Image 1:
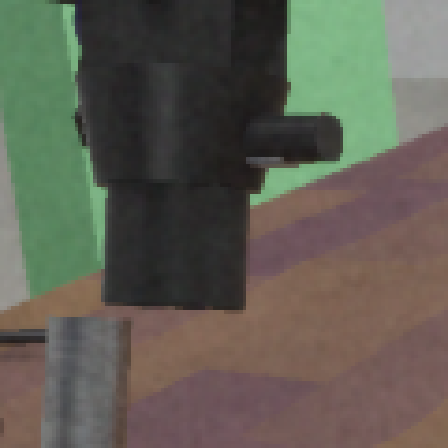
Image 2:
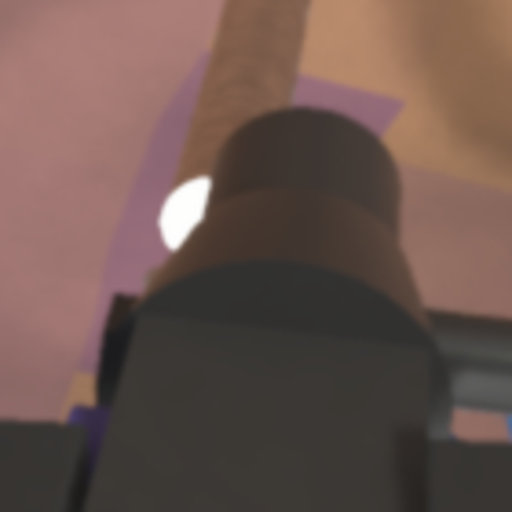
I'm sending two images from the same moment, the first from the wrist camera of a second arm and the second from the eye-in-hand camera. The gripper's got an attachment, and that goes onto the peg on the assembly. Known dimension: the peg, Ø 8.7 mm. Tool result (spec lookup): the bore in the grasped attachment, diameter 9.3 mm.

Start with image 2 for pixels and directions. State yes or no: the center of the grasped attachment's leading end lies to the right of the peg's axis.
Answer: Yes
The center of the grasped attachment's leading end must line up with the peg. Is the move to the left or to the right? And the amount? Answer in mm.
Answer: 6 mm left
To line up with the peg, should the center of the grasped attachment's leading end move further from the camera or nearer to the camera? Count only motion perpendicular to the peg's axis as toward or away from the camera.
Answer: Further
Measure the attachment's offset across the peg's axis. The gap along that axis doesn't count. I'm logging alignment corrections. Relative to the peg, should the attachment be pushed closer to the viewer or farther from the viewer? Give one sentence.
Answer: It should be pushed farther from the viewer.
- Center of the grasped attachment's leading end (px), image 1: (173, 307)
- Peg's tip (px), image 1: (89, 318)
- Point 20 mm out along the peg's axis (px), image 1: (98, 124)
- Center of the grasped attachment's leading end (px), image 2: (305, 187)
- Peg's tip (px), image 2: (217, 225)
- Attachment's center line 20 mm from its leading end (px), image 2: (280, 366)
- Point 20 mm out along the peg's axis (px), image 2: (176, 405)
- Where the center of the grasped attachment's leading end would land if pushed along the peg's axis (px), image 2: (307, 176)
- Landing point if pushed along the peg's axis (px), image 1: (172, 321)
